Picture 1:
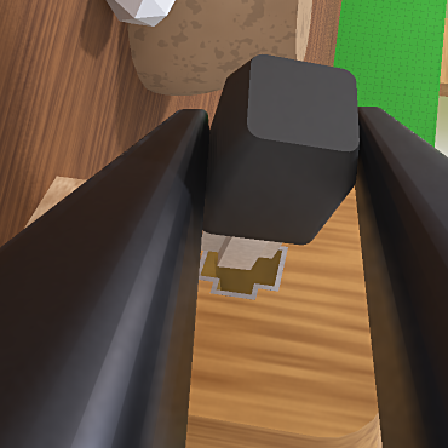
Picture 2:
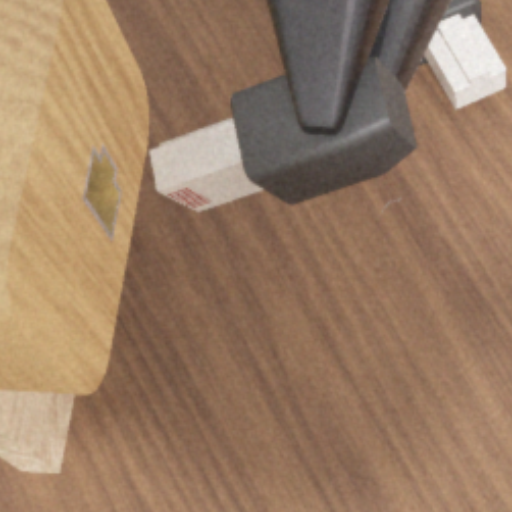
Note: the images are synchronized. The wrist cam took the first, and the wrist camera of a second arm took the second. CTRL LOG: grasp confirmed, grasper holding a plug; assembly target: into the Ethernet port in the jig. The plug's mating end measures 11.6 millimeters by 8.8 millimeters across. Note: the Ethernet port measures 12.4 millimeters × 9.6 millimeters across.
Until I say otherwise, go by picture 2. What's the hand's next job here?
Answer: Swing the plug's rear end 20° down in the image and 10° away from the camera, pivoting on its leading end. Roll it 11° clockwise, as seen from its rear end. Shift the plug 2 mm down in the image and 1 mm toward the camera. Then guide it straight in.
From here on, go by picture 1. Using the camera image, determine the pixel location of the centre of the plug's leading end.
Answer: (235, 234)
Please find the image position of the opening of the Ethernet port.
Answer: (242, 262)
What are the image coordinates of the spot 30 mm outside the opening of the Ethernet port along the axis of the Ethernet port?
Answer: (231, 127)
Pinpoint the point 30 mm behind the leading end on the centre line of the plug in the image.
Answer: (286, 136)
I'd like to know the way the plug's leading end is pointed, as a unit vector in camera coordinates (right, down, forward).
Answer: [-0.26, 0.54, 0.80]
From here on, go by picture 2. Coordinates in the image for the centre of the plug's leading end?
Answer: (173, 182)
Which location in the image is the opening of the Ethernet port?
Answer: (102, 194)
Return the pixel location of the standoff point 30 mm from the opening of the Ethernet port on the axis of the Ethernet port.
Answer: (298, 205)
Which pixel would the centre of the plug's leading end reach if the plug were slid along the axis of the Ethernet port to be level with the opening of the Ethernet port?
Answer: (105, 179)
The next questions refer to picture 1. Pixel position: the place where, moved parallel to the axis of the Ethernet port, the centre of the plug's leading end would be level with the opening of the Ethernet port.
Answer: (239, 276)
